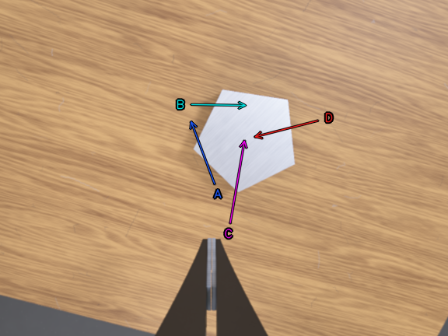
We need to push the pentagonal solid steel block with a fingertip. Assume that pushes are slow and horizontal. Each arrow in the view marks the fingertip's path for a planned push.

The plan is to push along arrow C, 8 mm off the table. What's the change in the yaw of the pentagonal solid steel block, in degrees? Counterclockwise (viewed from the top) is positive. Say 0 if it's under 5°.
0
